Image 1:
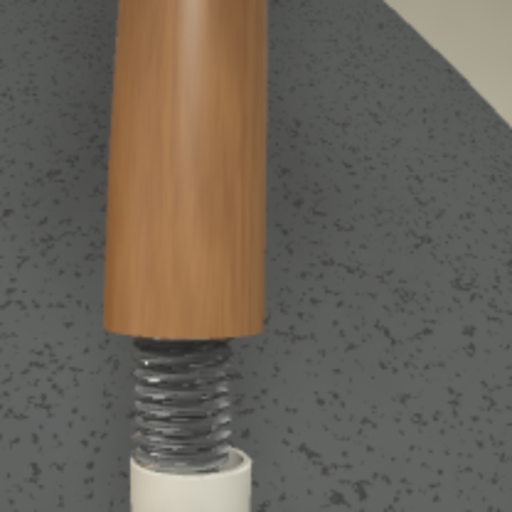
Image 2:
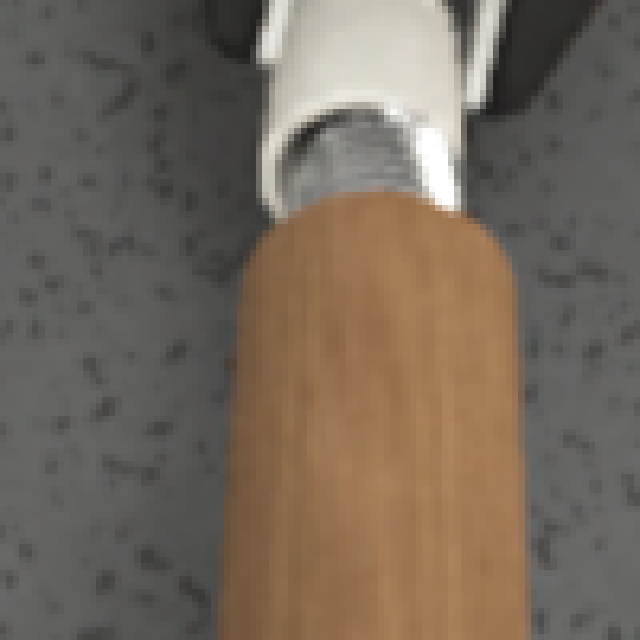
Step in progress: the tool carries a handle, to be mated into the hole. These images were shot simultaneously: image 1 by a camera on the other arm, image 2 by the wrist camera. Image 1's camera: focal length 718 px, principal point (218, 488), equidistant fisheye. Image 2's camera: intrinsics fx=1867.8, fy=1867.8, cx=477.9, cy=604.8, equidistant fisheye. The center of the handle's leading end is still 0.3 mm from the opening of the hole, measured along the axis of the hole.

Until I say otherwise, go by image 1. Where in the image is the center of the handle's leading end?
(181, 457)

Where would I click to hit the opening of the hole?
(191, 457)

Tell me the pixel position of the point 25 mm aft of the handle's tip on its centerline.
(183, 301)

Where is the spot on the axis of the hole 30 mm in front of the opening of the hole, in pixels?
(194, 270)

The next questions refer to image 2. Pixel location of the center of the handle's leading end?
(381, 174)

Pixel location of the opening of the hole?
(361, 179)

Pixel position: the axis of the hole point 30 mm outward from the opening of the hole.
(355, 381)

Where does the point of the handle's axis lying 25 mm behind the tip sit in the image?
(377, 332)

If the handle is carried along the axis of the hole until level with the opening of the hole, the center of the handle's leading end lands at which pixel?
(381, 172)

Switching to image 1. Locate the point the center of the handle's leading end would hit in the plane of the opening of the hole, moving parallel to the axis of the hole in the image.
(181, 459)

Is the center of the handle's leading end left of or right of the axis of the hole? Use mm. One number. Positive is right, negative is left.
-2

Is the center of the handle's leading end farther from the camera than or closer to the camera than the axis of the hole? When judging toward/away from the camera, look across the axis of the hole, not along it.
Closer

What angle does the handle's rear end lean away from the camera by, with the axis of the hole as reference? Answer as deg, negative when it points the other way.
-1

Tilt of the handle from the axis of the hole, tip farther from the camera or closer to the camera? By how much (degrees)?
1° farther

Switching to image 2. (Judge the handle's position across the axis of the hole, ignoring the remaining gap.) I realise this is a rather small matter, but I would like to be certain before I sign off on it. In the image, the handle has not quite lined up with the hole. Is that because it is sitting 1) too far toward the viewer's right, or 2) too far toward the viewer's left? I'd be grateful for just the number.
1

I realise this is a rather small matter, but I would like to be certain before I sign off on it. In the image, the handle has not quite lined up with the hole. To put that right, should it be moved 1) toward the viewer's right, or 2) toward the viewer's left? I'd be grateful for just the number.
2
